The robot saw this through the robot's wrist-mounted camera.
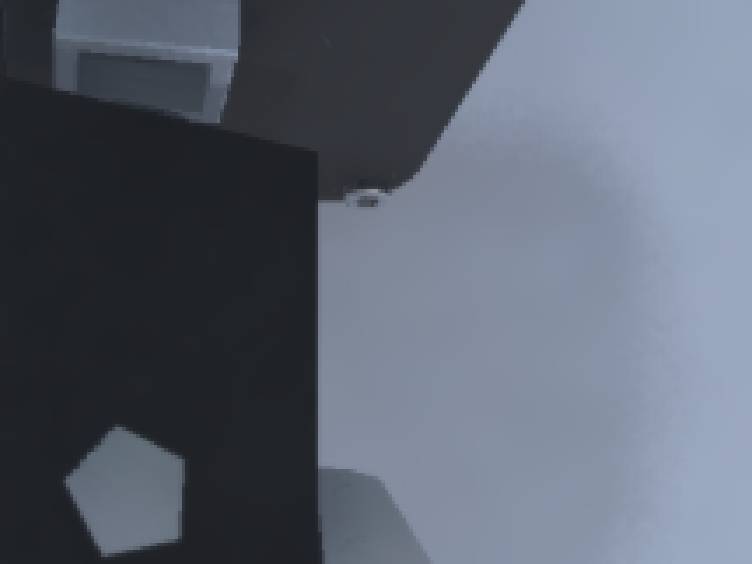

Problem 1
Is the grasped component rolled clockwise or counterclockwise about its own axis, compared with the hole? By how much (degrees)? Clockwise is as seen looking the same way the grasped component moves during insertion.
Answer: 13° clockwise
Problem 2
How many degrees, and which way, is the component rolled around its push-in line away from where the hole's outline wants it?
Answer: 13° clockwise.
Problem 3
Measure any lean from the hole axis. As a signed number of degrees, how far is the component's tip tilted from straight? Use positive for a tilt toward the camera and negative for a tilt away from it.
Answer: -3°
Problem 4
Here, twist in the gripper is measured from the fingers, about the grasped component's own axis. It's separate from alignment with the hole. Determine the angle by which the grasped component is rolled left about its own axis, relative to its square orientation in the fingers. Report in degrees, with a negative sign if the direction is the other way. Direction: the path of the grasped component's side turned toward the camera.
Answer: -13
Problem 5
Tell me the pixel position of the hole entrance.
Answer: [141, 83]
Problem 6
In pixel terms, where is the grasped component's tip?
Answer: [140, 117]
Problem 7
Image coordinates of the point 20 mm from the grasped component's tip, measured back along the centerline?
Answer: [122, 289]
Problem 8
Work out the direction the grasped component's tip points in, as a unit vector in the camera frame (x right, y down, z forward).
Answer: [0.06, -0.83, 0.55]
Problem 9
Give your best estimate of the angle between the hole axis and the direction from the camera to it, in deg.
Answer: 58
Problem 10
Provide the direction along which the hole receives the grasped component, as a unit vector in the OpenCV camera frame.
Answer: [0.05, -0.86, 0.51]
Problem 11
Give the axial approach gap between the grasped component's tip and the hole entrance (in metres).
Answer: 0.0028
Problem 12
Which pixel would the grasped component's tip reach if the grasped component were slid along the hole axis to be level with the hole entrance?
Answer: [142, 94]
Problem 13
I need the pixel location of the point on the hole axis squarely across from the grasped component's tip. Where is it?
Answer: [139, 105]
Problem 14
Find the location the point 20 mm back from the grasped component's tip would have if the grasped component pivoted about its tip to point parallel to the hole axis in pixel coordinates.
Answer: [125, 294]
